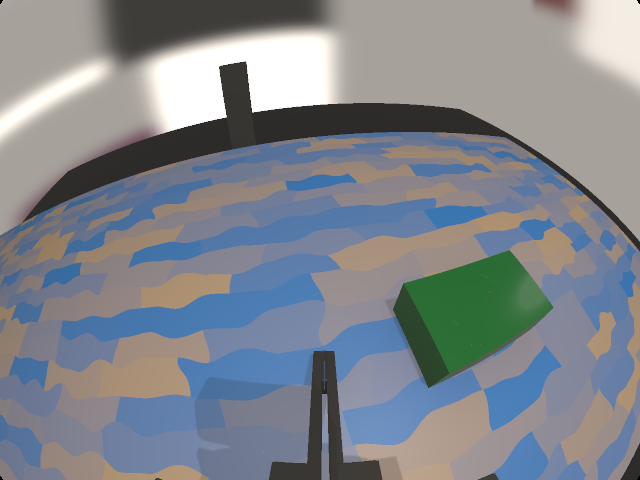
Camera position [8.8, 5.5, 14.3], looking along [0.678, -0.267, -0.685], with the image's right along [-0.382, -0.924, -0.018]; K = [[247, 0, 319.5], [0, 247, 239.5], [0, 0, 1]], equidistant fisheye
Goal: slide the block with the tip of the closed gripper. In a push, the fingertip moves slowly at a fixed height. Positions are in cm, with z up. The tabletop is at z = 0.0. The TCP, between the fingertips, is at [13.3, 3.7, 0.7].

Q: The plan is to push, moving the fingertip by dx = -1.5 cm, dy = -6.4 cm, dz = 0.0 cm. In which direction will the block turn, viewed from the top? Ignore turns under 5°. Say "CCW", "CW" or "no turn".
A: no turn

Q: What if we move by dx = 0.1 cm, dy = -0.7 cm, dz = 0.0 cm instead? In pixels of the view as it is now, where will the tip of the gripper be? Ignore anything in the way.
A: [333, 350]

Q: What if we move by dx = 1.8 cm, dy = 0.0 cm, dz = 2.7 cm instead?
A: [310, 309]
